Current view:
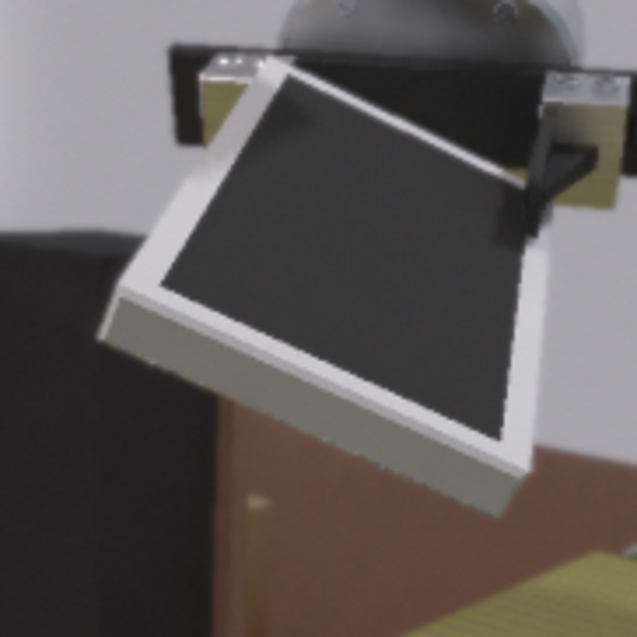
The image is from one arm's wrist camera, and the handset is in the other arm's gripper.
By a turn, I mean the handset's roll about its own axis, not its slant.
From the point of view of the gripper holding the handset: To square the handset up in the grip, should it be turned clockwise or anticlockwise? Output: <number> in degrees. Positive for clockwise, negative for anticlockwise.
23.6
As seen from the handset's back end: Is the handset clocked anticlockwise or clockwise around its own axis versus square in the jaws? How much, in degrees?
23.6° anticlockwise
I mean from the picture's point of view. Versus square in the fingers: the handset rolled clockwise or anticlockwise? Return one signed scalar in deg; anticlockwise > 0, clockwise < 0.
-23.6
